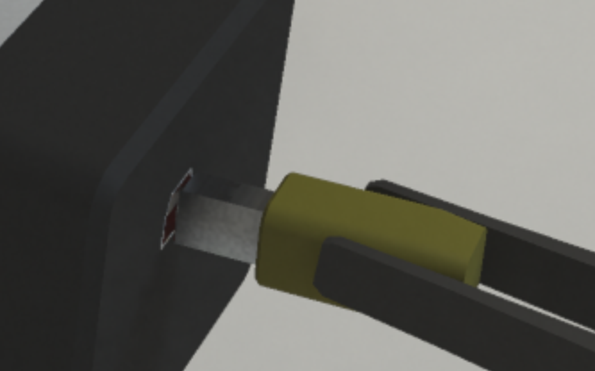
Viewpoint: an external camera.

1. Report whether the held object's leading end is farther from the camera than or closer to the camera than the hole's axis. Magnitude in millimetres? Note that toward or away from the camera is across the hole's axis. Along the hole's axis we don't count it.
farther, 1.1 mm

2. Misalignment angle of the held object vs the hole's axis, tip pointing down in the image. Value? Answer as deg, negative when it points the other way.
5.7

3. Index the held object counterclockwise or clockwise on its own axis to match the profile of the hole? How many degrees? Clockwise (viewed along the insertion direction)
counterclockwise, 7.0°

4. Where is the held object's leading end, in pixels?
(185, 204)

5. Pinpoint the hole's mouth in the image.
(177, 205)

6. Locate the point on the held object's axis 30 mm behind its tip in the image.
(406, 262)

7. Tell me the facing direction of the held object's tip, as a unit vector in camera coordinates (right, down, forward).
[-0.92, -0.20, 0.34]

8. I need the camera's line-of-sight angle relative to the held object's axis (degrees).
75.4°

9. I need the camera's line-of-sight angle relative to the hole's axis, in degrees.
75.3°

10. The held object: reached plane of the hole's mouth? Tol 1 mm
yes

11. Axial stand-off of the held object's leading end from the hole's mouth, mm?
0.6 mm

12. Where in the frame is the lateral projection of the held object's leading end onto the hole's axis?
(181, 207)

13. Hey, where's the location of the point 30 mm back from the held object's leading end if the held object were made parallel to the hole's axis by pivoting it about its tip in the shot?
(399, 285)
